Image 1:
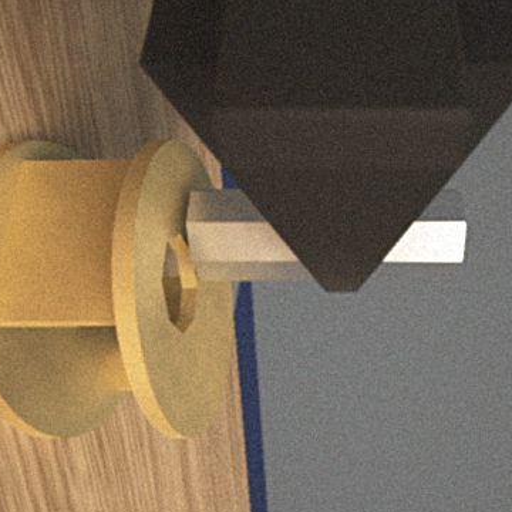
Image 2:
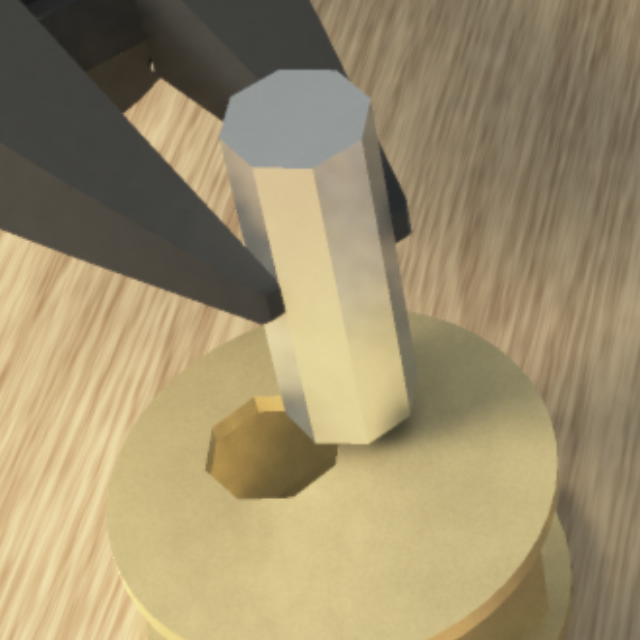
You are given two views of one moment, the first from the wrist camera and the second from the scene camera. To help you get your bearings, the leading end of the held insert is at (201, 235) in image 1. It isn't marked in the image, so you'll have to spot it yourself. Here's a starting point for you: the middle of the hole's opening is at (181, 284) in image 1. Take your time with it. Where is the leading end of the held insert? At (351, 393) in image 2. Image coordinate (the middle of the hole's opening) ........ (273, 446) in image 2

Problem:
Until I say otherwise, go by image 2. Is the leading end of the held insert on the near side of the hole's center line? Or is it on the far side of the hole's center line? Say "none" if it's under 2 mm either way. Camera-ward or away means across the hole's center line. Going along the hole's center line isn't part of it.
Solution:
Far side
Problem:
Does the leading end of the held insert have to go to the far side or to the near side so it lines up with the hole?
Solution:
Near side
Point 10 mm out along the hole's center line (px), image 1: (215, 284)
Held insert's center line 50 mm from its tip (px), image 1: (363, 235)
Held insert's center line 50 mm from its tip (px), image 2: (317, 224)
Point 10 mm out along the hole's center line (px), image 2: (265, 414)
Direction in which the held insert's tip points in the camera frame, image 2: [0.05, 0.72, 0.69]
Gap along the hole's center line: 3.1 mm
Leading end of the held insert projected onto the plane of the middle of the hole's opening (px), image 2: (353, 402)
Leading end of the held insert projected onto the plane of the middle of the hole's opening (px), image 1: (191, 235)
